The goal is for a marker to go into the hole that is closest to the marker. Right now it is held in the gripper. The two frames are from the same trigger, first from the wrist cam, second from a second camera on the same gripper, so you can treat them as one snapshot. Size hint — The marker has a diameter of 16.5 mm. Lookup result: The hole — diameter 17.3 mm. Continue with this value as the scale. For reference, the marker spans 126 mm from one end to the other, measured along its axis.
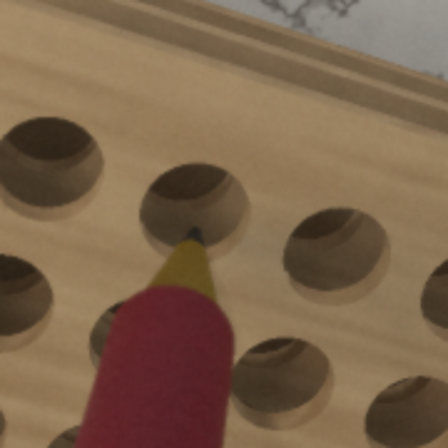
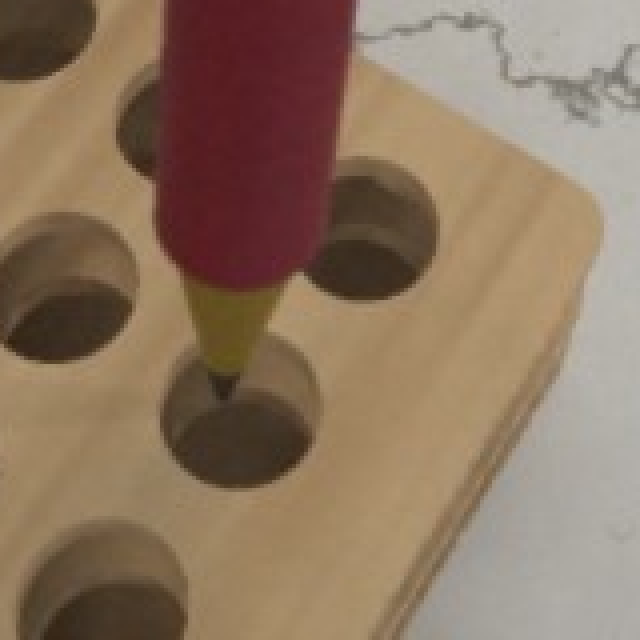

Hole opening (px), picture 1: [195, 214]
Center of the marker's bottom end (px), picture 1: [195, 231]
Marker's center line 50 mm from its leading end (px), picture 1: [155, 418]
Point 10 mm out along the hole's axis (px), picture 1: [201, 244]
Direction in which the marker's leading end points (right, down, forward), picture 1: [0.11, -0.27, 0.96]
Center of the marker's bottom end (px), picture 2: [222, 395]
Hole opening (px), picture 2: [240, 406]
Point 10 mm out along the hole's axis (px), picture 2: [239, 372]
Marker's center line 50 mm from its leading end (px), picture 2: [250, 104]
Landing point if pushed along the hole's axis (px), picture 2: [222, 401]
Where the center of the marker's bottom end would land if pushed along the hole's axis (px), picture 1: [194, 225]
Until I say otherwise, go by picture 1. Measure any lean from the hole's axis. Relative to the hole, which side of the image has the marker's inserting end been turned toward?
Right
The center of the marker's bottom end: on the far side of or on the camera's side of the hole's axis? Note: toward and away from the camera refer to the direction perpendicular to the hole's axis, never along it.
Far side
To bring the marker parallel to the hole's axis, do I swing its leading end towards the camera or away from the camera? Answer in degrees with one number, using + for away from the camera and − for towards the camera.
-3
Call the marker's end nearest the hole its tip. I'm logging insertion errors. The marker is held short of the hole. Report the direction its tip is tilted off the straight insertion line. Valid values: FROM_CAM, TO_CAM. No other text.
FROM_CAM
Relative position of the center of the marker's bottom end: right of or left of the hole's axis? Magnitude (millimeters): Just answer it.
0 mm
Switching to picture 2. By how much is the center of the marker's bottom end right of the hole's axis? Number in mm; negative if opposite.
-2
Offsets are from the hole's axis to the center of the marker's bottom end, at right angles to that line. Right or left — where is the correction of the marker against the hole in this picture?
Right
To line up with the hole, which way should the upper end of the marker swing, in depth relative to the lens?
Toward the lens
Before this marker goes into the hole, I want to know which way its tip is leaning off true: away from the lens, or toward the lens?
Toward the lens
